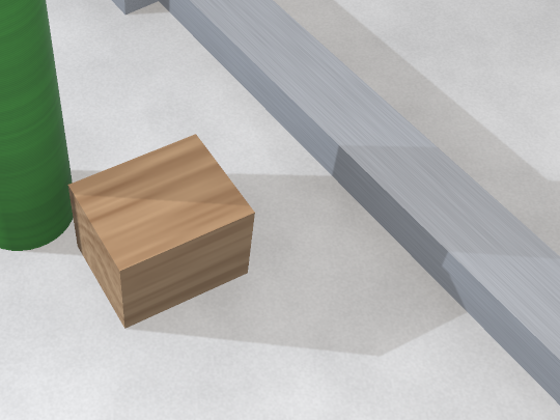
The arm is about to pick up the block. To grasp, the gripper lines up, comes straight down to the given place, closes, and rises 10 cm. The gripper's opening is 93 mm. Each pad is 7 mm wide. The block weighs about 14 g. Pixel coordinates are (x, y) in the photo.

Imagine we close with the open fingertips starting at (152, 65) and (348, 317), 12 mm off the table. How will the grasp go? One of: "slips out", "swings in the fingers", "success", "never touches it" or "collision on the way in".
never touches it
